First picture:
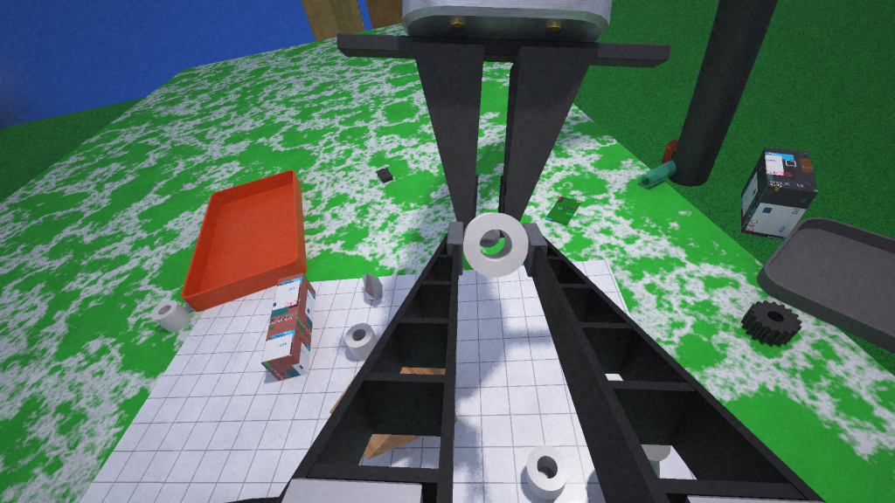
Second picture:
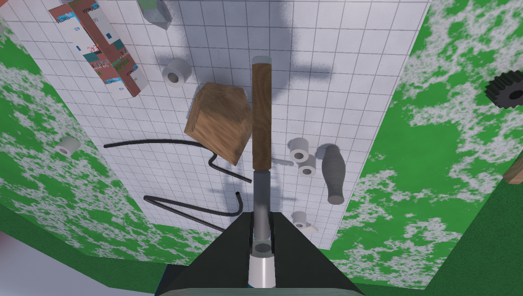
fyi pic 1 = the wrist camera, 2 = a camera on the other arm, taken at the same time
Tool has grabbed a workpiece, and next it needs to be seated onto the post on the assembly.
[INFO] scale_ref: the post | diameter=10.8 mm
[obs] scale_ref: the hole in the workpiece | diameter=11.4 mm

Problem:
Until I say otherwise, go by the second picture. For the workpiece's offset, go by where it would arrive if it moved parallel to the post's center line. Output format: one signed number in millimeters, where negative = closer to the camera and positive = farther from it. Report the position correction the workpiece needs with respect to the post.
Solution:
-1.5
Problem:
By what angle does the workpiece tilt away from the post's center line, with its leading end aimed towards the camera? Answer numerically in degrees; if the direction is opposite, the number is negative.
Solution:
0
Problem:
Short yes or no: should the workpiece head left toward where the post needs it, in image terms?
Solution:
Yes
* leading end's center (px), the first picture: (490, 240)
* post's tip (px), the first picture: (487, 235)
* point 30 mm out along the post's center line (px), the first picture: (494, 241)
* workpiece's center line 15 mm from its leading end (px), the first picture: (494, 243)
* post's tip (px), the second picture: (261, 238)
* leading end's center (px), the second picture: (263, 247)
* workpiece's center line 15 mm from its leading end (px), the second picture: (263, 268)
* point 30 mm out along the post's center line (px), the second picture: (261, 281)
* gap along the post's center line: 7.1 mm
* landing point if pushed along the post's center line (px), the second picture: (263, 237)
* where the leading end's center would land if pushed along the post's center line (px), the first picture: (489, 239)
